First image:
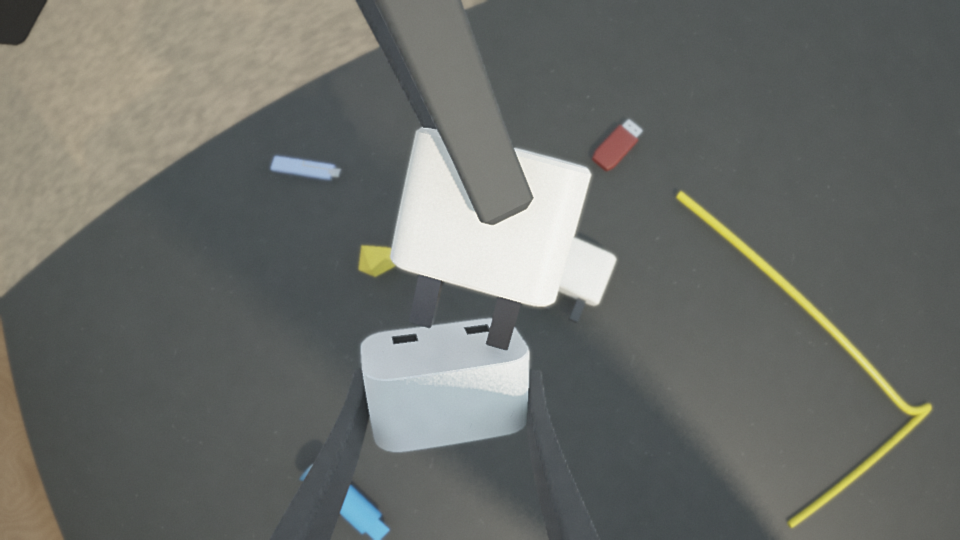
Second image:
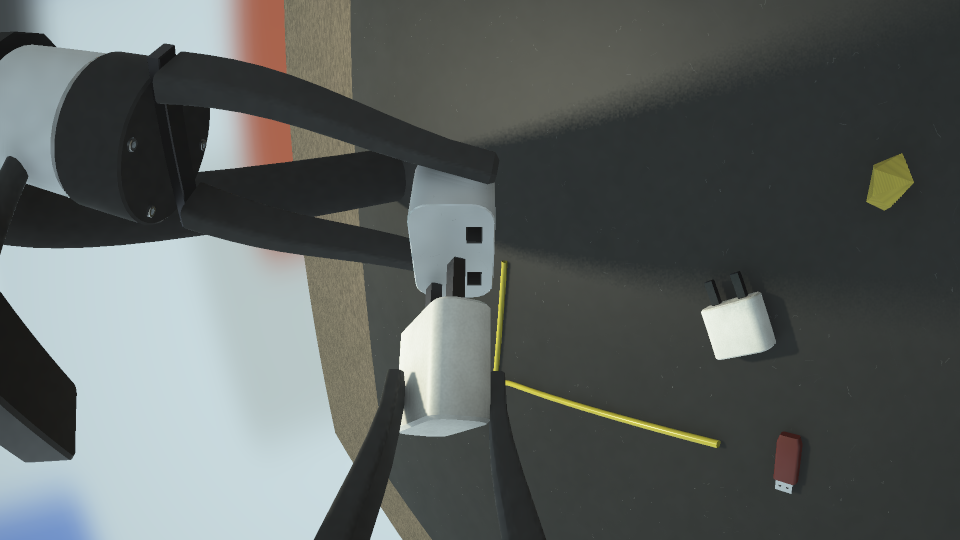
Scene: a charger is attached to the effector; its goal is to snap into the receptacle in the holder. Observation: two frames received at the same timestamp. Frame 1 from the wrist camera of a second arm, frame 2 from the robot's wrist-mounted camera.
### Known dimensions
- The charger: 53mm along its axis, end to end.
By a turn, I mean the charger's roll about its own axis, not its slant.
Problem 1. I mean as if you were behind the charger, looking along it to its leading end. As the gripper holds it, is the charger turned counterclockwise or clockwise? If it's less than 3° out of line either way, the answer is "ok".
Clockwise

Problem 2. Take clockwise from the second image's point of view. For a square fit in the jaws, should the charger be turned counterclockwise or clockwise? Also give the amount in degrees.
23.4° counterclockwise
